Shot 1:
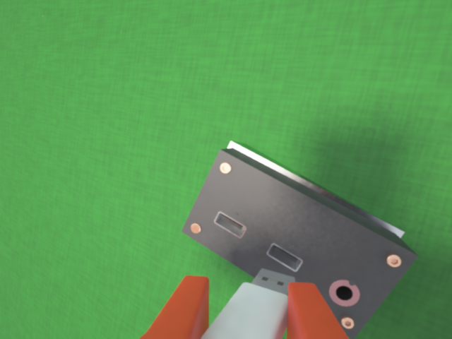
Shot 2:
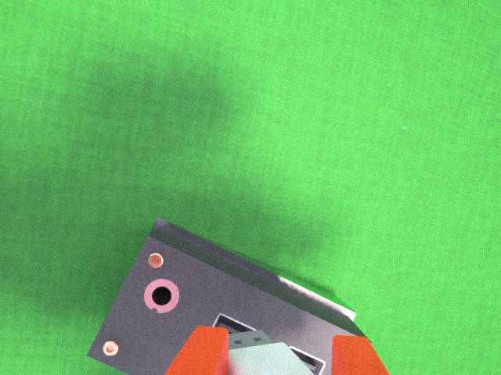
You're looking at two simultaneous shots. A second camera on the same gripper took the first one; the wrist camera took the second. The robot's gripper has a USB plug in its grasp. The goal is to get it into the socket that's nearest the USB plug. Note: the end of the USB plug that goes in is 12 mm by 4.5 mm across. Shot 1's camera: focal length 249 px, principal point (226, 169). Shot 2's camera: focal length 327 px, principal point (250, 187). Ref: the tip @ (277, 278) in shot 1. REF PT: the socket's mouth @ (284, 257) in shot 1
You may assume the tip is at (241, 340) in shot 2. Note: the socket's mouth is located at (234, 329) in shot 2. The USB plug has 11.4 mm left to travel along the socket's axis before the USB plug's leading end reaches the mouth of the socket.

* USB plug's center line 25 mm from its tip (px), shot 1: (248, 328)
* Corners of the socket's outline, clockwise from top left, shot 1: (273, 244), (301, 261), (295, 270), (267, 253)
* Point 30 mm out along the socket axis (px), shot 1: (278, 306)
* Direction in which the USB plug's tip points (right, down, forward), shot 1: [0.49, -0.17, 0.86]
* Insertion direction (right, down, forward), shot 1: [0.28, -0.12, 0.95]
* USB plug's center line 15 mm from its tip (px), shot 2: (259, 367)
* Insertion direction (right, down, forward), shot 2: [-0.08, -0.03, 1.00]
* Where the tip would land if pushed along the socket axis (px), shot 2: (239, 321)
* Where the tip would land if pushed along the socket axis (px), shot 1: (280, 262)

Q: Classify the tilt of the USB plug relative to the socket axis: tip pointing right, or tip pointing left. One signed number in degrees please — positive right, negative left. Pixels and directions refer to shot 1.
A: +12.8

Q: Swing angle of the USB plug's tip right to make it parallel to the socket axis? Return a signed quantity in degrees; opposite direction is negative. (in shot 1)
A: -12.8

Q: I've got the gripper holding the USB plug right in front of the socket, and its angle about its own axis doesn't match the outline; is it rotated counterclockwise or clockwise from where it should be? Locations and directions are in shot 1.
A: It's rotated 26.3° counterclockwise from where it should be.

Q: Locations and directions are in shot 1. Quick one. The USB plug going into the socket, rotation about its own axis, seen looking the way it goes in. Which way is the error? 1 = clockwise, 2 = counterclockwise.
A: 2

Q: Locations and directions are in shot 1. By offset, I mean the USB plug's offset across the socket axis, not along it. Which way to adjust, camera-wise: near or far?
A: Near.

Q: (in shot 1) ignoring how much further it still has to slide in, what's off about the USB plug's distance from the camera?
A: it's too far

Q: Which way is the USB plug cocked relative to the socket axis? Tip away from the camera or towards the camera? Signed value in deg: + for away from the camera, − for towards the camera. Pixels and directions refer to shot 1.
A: -4.6

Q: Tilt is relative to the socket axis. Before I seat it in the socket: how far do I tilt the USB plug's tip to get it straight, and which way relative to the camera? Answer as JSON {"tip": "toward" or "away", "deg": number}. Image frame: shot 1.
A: {"tip": "away", "deg": 4.6}

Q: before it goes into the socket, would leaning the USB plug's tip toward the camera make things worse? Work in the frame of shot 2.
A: no

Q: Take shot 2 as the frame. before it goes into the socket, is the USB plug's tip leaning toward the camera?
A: no
